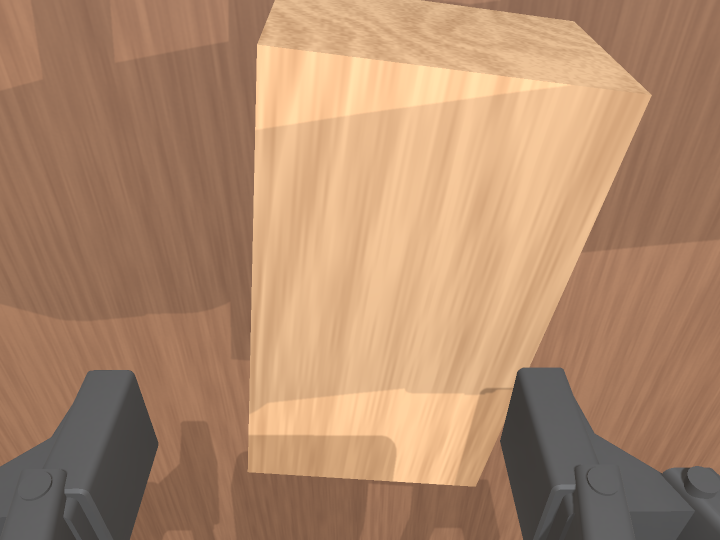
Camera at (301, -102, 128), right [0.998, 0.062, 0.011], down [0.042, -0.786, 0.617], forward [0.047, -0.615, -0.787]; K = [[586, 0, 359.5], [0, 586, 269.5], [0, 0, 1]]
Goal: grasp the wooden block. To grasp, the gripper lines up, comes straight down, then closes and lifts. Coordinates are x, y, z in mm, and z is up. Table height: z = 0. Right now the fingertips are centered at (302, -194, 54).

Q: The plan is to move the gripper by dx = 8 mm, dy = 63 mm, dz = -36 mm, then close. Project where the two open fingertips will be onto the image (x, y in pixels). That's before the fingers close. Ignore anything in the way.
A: (191, 16) and (586, 17)

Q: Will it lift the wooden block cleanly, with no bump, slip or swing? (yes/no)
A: no

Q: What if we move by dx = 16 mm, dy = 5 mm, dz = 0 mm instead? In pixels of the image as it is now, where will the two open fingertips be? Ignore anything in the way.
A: (226, 393) and (594, 391)

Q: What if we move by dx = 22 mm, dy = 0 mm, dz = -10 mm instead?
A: (269, 375) and (603, 373)

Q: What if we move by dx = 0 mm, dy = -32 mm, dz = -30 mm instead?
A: (197, 396) and (458, 394)

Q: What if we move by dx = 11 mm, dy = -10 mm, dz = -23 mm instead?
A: (227, 359) and (521, 357)
